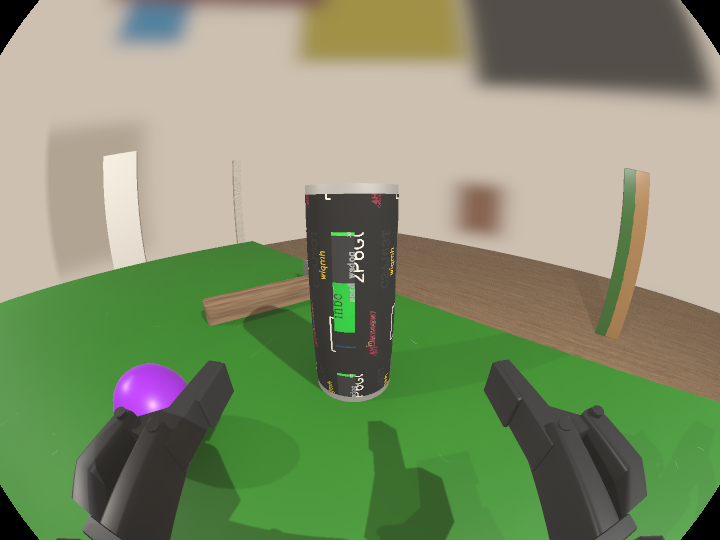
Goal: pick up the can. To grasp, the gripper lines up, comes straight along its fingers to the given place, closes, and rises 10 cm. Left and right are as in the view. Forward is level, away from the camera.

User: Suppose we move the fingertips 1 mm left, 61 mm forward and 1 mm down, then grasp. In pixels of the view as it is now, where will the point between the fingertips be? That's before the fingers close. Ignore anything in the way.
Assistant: (357, 310)

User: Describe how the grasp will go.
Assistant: It slips out as the fingers close.
